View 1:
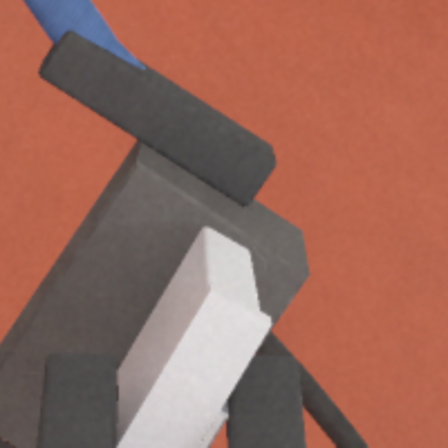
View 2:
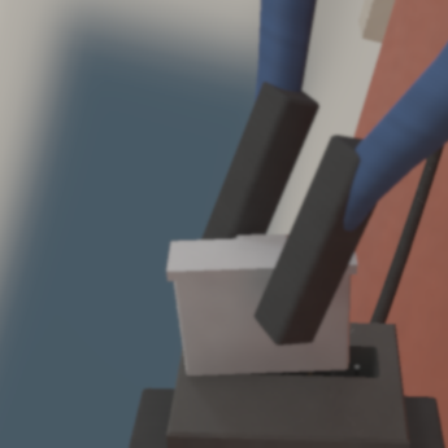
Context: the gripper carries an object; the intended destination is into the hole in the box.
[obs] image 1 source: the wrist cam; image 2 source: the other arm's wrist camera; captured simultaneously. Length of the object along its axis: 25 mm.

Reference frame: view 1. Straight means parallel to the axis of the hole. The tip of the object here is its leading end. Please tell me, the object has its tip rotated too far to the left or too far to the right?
Too far to the left.
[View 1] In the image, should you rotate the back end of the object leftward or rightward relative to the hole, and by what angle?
Leftward, 2°
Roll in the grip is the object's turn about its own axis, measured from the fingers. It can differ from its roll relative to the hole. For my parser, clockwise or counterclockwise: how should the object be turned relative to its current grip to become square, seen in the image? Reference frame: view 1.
counterclockwise
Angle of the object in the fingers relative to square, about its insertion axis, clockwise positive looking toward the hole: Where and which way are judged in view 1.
+30°
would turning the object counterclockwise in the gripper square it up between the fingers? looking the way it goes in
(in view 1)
yes
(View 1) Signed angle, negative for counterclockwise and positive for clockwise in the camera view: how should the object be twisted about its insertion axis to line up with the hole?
3°
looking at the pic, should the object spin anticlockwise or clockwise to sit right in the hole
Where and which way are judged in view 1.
clockwise
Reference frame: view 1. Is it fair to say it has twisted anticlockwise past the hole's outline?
Yes
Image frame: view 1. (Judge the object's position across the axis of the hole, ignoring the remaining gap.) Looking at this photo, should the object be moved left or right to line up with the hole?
It should be moved left.
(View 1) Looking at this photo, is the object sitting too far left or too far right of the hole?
It's sitting too far right.
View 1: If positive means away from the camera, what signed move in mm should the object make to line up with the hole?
+5 mm
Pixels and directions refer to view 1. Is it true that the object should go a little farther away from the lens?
Yes
